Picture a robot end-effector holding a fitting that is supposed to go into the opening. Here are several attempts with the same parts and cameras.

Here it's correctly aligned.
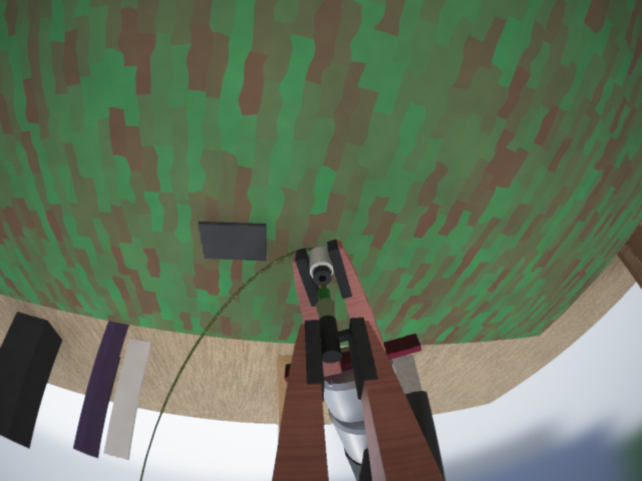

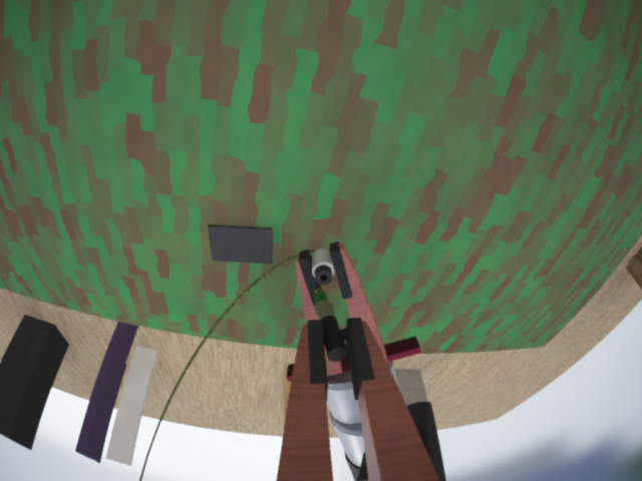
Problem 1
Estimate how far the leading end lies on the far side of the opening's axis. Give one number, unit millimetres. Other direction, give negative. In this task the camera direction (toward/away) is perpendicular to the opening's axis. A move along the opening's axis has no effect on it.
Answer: -1.6
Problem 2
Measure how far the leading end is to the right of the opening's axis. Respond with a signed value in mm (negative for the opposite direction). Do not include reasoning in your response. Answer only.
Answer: -3.0
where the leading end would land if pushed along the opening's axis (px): [318, 275]
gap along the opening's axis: 14.6 mm

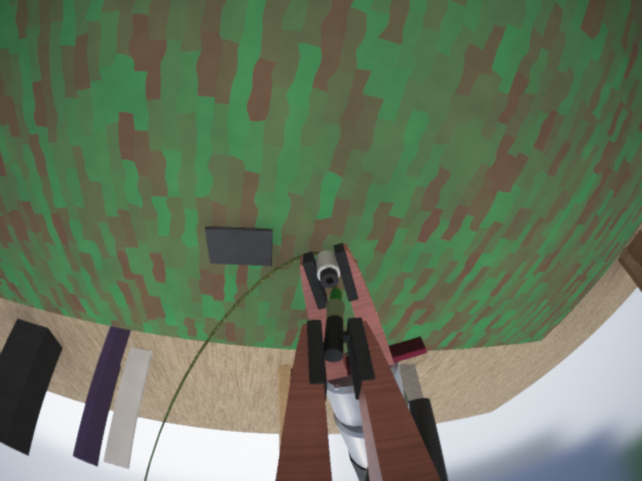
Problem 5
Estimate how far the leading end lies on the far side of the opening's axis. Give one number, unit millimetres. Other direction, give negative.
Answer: -0.7
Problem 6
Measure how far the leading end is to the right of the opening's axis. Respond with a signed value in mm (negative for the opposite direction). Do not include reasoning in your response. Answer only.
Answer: 3.0
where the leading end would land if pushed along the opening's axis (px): [334, 279]
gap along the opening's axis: 8.8 mm
